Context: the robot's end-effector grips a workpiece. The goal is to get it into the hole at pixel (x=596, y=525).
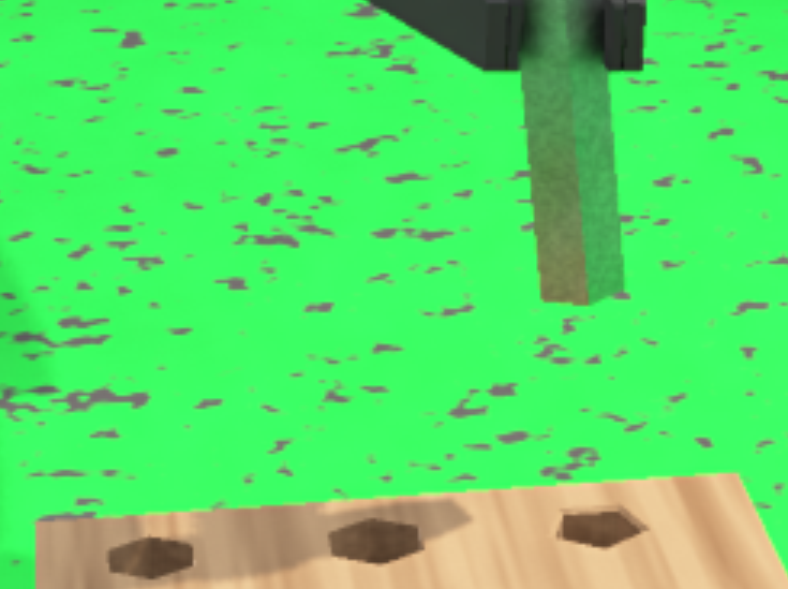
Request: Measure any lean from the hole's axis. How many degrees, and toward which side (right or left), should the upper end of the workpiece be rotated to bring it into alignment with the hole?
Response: 4° to the right
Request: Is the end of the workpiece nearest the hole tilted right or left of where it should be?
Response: right
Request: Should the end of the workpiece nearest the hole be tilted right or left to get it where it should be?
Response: left
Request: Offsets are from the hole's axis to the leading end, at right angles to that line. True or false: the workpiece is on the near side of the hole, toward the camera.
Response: False
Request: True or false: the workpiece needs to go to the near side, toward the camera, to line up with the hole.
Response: True
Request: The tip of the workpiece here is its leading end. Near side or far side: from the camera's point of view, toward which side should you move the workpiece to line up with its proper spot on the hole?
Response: Near side
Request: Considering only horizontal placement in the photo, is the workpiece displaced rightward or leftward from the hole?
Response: It's displaced leftward.
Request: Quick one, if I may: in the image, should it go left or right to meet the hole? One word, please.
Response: right
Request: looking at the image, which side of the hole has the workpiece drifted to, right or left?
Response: left
